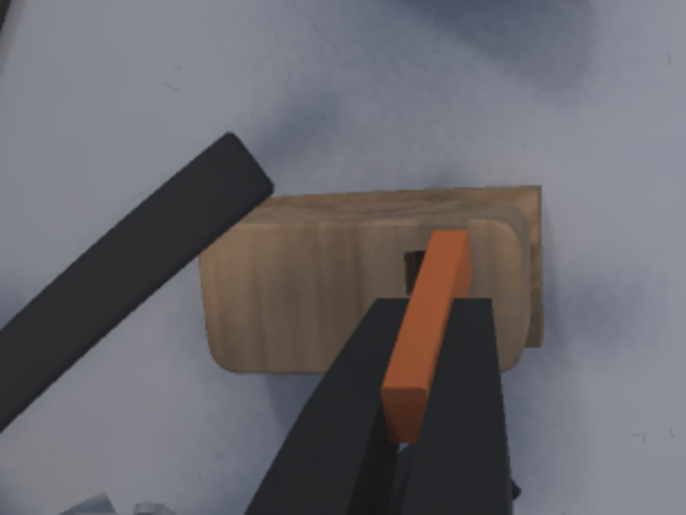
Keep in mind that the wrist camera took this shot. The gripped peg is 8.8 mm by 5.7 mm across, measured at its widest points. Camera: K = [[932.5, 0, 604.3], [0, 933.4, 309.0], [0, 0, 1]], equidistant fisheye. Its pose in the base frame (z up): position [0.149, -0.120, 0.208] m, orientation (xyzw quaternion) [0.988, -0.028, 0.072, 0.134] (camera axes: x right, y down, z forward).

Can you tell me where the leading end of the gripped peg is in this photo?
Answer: (452, 255)

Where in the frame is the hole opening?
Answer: (420, 274)

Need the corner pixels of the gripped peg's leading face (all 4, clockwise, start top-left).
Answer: (431, 230), (468, 230), (472, 279), (436, 279)

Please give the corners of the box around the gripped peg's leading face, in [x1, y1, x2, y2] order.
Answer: [431, 230, 472, 279]

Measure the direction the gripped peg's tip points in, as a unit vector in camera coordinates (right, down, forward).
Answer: [0.00, -0.54, 0.84]

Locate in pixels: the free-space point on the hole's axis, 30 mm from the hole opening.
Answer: (389, 316)

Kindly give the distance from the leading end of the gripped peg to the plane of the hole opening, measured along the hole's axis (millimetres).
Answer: 33

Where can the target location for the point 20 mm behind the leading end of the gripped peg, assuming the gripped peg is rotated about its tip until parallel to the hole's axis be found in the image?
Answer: (431, 286)

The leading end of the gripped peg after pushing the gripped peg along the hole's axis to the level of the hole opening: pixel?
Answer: (476, 218)

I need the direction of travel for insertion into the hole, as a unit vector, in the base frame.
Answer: [0.13, 0.00, -0.99]

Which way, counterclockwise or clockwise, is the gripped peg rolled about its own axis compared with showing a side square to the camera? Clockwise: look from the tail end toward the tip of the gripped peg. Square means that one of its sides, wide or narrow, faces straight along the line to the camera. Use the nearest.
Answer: counterclockwise

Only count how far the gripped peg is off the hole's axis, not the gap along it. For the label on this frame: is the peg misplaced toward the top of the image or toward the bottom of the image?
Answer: Top

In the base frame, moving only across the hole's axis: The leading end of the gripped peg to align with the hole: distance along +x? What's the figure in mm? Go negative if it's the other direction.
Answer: -12

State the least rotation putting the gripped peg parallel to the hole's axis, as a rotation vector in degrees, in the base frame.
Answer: [-17, 2, -2]

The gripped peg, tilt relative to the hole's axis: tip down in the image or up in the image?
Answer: up

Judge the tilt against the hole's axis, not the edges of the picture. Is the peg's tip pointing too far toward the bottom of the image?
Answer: No

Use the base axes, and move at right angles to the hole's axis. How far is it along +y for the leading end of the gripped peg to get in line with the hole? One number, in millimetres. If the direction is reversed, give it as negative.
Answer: -10
